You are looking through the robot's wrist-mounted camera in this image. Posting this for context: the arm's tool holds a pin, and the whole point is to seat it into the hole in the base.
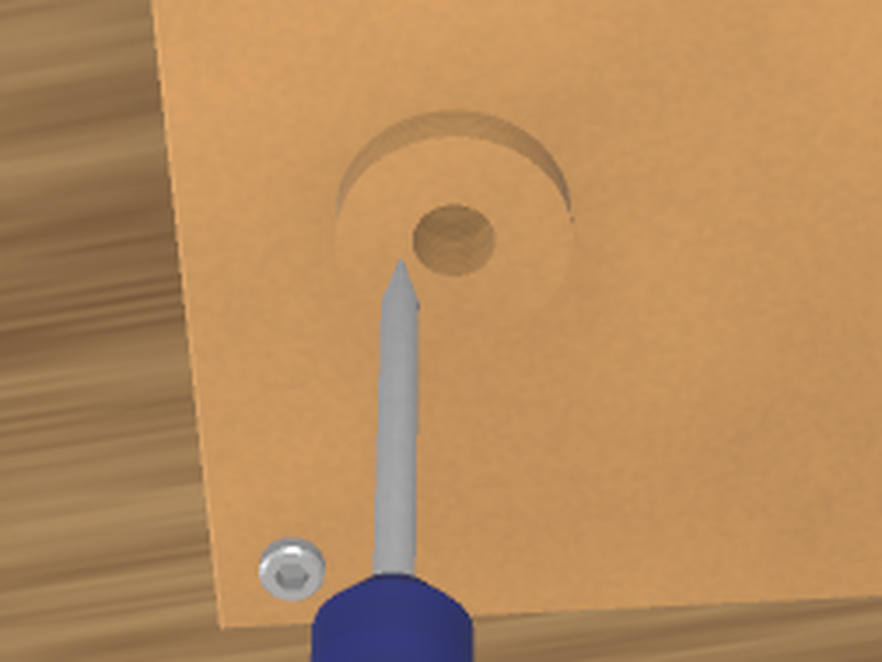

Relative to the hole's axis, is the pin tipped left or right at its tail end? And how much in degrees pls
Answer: 1° left
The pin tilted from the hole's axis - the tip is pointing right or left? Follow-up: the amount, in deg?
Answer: 1° right
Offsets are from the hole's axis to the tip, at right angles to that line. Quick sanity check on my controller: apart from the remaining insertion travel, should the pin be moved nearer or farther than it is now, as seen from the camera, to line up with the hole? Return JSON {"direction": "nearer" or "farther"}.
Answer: {"direction": "nearer"}
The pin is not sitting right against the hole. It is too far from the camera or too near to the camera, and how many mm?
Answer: Too far from the camera, by 1.4 mm.
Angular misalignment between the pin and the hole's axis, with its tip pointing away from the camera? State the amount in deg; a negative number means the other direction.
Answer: -13
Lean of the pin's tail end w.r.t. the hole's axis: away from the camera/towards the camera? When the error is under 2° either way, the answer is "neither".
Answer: Away
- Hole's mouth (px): (454, 241)
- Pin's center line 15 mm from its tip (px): (396, 452)
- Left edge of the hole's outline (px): (412, 241)
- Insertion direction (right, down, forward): [0.01, -0.35, 0.94]
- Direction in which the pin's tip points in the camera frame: [0.02, -0.55, 0.83]
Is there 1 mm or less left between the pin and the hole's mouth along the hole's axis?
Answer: Yes
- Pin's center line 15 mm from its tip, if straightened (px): (400, 406)
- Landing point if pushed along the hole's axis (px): (401, 260)
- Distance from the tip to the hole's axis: 3.6 mm
